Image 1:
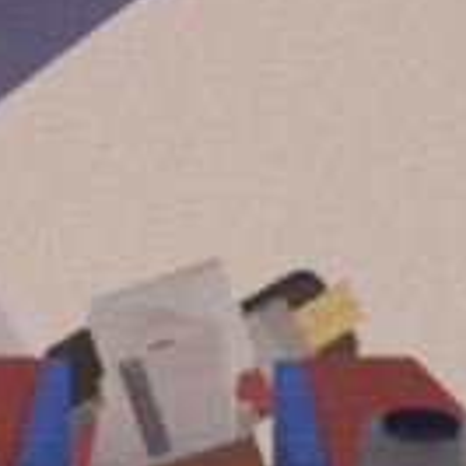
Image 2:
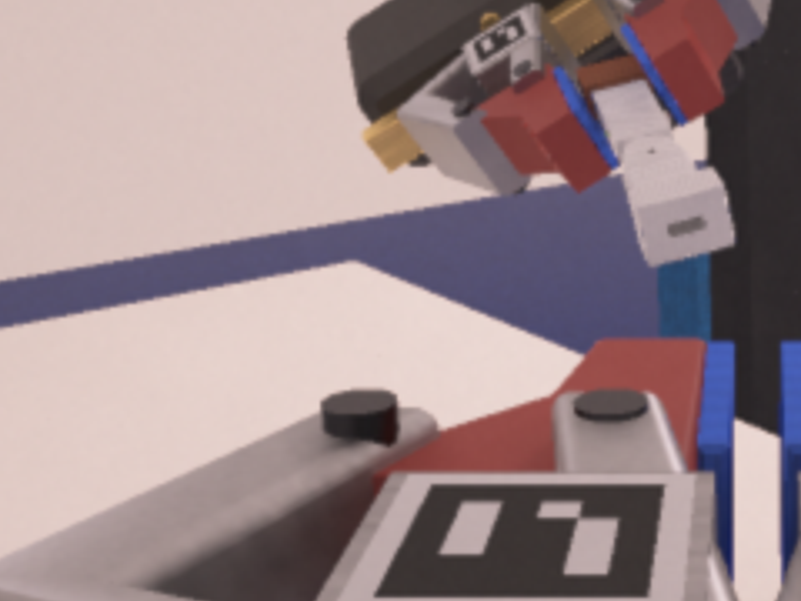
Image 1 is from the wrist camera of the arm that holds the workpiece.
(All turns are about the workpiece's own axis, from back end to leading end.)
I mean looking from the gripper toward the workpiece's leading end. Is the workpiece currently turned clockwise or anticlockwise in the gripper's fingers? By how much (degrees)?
Anticlockwise, 19 deg

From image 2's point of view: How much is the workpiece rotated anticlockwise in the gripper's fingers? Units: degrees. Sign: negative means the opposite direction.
-19
